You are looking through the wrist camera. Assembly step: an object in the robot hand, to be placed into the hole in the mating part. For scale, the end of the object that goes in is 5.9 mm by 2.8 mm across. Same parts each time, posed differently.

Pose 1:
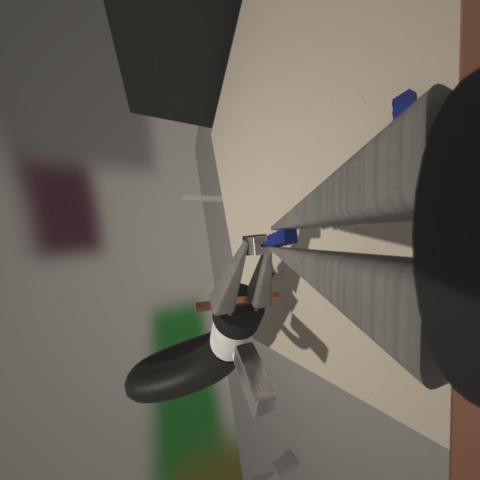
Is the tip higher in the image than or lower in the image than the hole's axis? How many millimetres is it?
2 mm higher
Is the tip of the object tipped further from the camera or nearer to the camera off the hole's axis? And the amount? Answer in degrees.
7° further
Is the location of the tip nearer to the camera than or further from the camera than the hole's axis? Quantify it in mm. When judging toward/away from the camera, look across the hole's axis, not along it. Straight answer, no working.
0 mm
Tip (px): [266, 243]
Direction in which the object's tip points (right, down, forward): [-0.20, 0.14, 0.97]

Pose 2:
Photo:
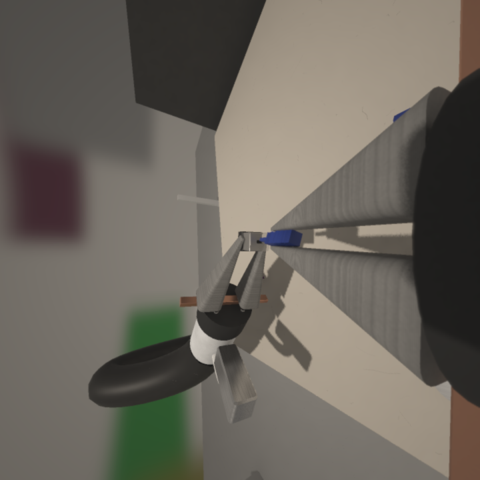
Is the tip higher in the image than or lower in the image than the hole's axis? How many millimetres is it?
1 mm higher
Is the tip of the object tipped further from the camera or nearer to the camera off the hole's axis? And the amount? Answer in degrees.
0°
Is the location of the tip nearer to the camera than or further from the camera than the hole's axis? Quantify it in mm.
1 mm further
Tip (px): [262, 240]
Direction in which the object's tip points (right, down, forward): [-0.35, 0.04, 0.93]

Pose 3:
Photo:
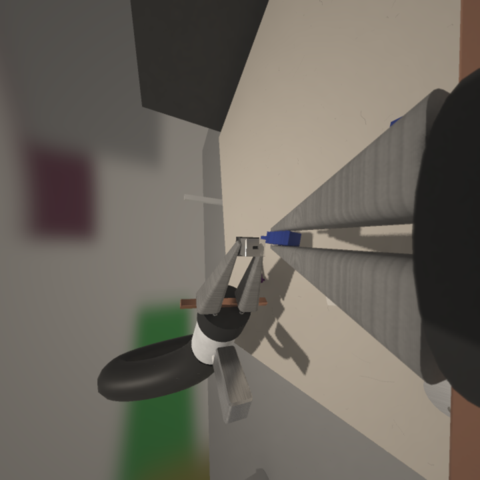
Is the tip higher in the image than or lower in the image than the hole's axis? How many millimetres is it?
9 mm higher
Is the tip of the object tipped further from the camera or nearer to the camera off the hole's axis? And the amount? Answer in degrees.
0°
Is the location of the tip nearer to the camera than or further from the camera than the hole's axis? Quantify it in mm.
3 mm further
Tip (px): [263, 237]
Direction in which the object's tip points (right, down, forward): [-0.31, -0.03, 0.95]
